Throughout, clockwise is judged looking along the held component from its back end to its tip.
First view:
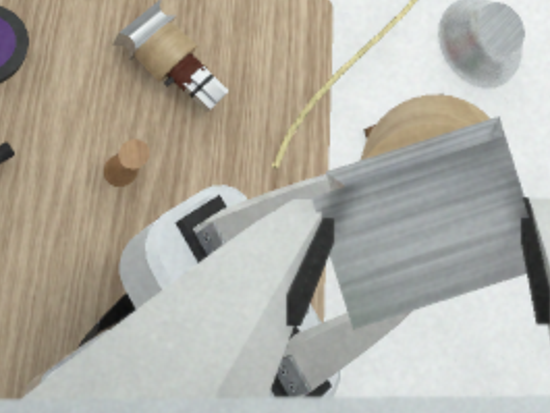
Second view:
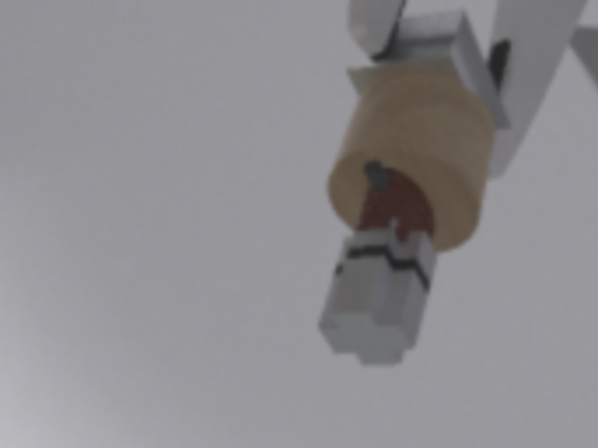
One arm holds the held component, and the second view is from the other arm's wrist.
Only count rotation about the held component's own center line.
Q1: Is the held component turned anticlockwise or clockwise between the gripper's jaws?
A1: Anticlockwise
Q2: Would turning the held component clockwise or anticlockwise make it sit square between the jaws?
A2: Clockwise
